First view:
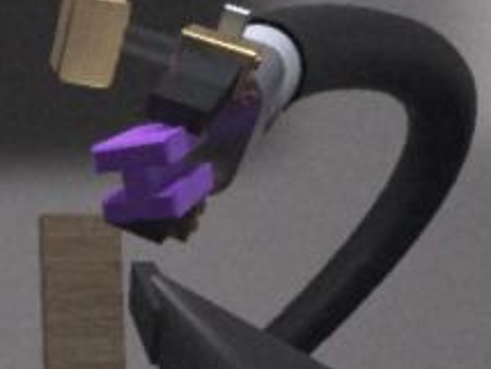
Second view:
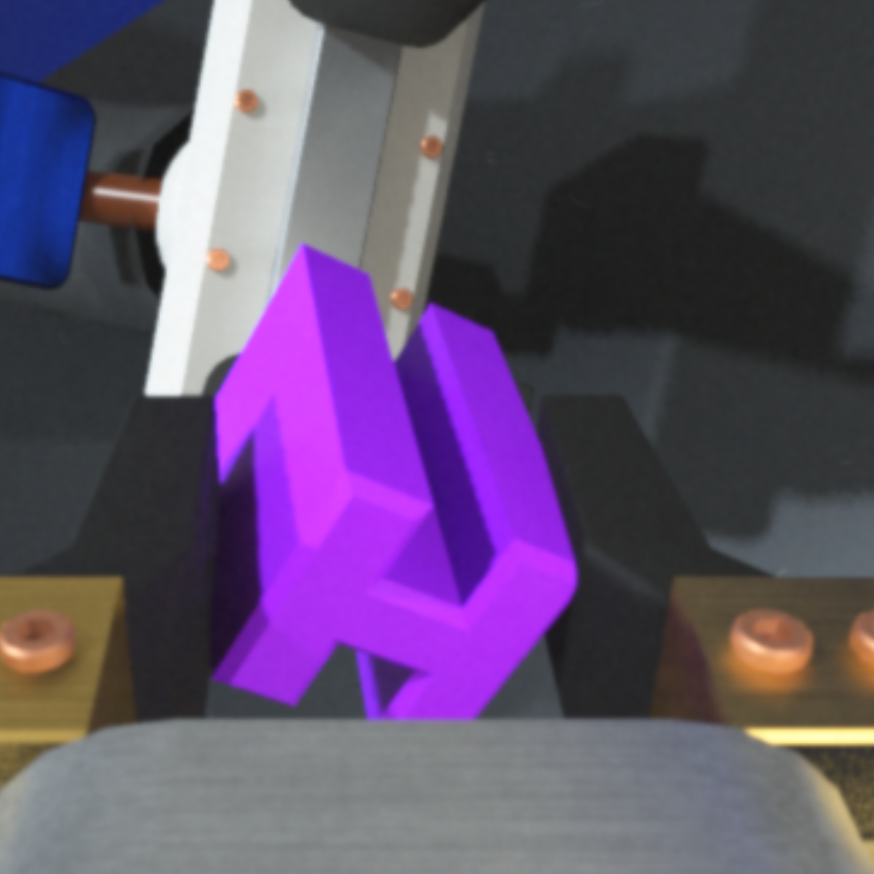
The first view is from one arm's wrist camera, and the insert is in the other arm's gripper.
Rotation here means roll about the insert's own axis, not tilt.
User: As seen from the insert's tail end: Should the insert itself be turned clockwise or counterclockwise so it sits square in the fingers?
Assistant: Counterclockwise
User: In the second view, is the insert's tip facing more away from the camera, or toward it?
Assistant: Away
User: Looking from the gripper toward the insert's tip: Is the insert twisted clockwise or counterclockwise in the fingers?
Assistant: Clockwise
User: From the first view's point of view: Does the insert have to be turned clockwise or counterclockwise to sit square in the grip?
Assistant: Clockwise
